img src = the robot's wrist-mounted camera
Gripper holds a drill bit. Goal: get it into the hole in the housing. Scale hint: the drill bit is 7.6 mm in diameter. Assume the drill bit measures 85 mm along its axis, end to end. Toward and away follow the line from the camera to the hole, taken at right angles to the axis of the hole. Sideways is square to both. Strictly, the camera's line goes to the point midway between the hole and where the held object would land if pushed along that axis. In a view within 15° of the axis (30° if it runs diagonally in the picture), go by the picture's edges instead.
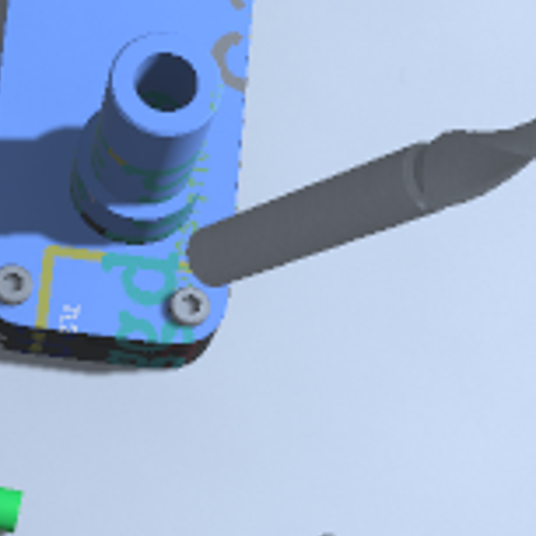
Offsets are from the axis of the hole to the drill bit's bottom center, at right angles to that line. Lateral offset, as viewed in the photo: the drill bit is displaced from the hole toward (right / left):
Right
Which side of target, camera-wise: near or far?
Near.
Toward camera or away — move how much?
21 mm away from the camera.
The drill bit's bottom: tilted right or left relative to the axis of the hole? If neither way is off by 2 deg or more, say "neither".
Left
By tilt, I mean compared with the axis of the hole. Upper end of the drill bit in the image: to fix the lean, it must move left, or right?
left
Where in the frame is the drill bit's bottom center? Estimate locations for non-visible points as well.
x=207, y=258
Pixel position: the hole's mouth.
x=166, y=82
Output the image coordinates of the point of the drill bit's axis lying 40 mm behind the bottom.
x=447, y=170
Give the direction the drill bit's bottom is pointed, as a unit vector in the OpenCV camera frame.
[-0.51, 0.12, 0.85]
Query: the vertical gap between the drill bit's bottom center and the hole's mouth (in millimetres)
2 mm
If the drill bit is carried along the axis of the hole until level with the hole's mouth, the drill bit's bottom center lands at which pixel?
x=205, y=263
